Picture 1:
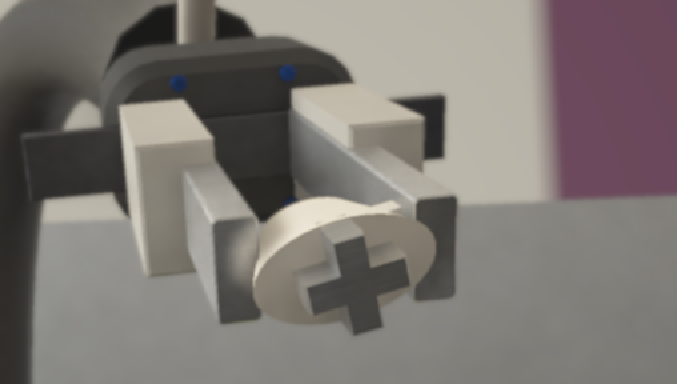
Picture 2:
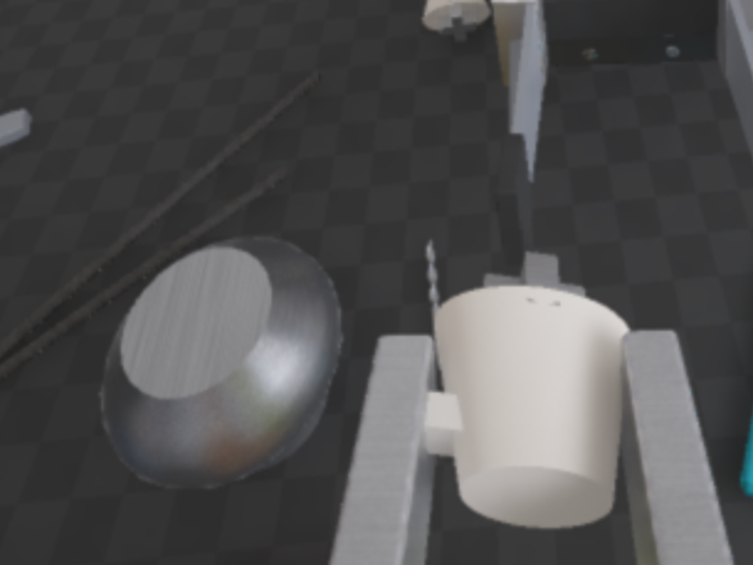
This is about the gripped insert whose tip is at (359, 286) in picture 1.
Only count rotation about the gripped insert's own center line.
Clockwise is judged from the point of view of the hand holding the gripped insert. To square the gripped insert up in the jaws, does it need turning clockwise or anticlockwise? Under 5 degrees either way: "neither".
Anticlockwise
